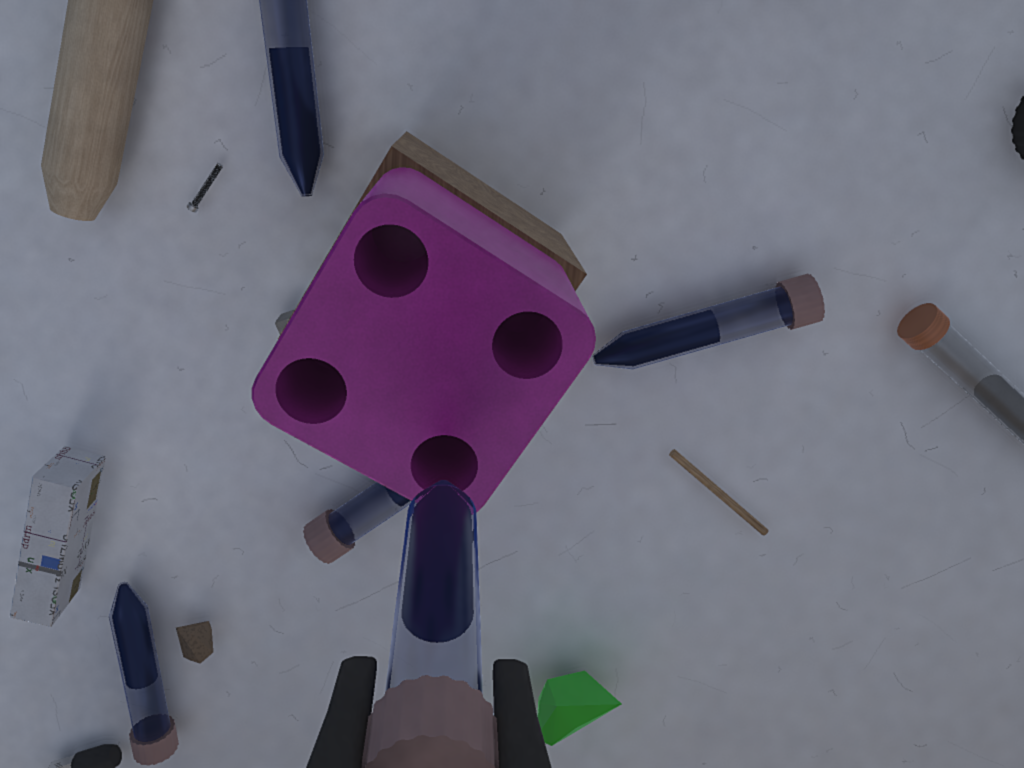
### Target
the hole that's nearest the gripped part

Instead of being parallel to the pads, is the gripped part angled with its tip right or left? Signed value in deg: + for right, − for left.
0
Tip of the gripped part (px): (443, 487)
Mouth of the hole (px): (444, 465)
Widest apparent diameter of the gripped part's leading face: 16 px
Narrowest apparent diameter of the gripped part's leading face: 14 px
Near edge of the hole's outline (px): (445, 435)
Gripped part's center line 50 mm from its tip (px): (438, 591)
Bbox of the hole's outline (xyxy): [410, 435, 478, 495]
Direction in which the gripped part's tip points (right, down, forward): [-0.06, -0.35, 0.94]
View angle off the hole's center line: 26°
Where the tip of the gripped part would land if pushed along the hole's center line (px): (444, 466)
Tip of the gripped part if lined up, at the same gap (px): (443, 486)
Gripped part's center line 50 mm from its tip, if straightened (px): (438, 591)
